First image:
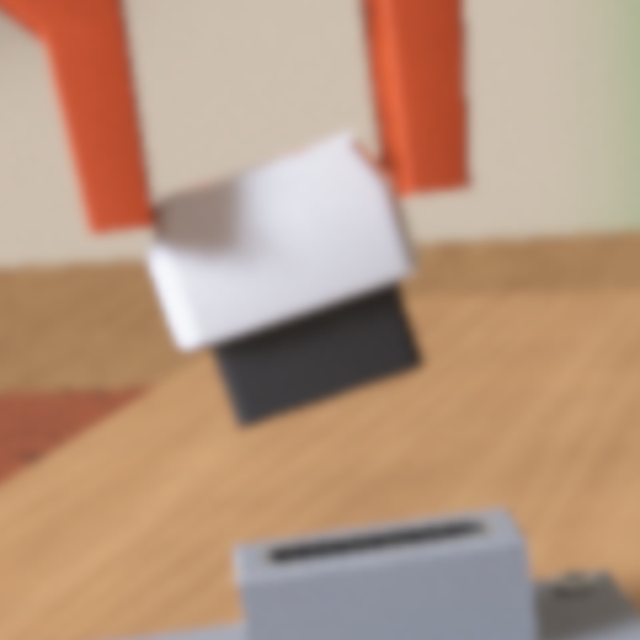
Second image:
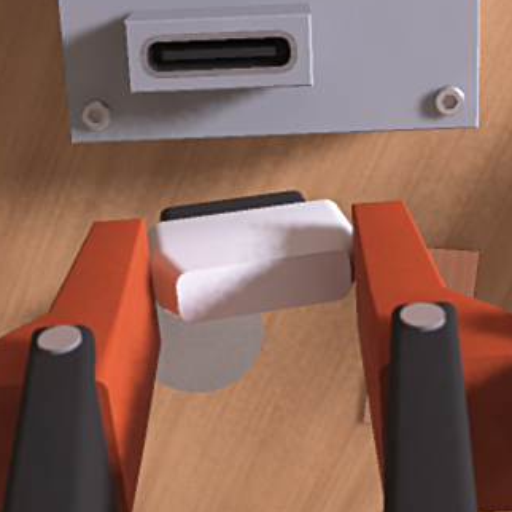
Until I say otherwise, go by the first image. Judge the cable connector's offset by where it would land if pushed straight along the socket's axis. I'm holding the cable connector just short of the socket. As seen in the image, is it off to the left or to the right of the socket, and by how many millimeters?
To the left, 3.3 mm
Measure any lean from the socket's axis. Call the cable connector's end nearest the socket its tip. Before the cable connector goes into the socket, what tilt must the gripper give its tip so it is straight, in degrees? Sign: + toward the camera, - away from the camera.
-2°
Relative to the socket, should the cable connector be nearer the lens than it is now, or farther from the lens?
Nearer
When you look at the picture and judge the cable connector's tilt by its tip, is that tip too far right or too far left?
The tip is too far right.
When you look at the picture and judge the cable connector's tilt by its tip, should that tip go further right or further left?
The tip should go further left.
